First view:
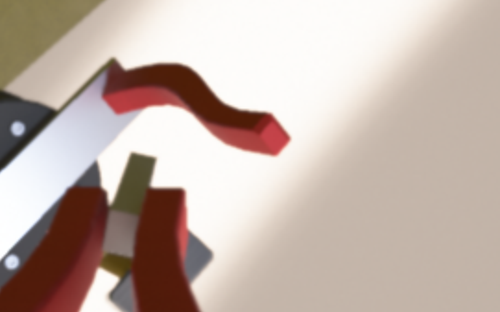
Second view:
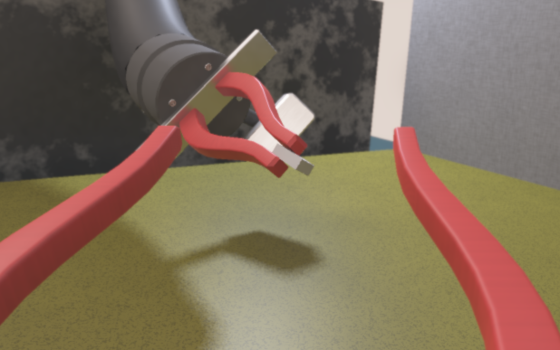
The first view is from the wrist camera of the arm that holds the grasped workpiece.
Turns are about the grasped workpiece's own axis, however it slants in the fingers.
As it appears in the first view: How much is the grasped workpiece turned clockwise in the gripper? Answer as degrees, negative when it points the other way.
13
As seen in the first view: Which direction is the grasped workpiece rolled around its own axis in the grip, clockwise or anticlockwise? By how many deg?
13° clockwise
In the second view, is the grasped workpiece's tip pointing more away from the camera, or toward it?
Toward
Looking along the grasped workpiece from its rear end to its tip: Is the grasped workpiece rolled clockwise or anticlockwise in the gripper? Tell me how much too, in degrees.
13° clockwise
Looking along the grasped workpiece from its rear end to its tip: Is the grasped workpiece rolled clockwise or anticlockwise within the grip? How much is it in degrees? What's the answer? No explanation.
13° clockwise
